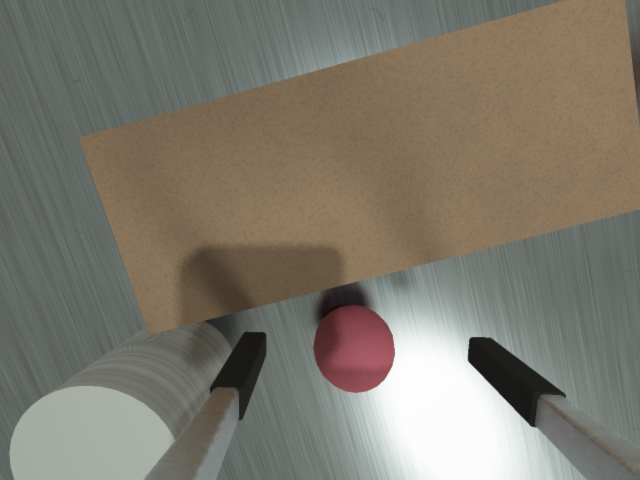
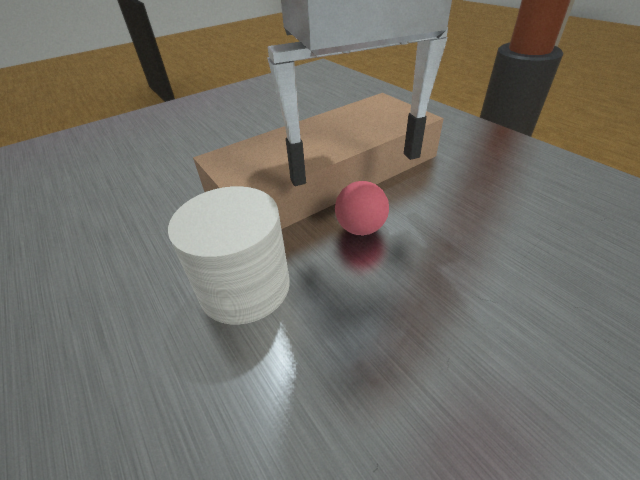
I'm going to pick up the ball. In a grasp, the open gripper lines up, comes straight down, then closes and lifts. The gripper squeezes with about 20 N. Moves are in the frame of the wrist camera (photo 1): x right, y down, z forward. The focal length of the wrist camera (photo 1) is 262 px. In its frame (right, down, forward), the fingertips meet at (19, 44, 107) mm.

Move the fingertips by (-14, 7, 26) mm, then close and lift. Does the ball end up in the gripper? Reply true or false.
true

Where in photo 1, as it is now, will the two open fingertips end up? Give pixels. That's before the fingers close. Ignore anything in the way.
(250, 337) and (411, 341)

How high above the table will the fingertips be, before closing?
22 mm

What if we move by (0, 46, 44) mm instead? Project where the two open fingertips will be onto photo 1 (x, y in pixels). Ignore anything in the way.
(282, 393) and (424, 397)

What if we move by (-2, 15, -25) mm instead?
(242, 426) and (505, 432)
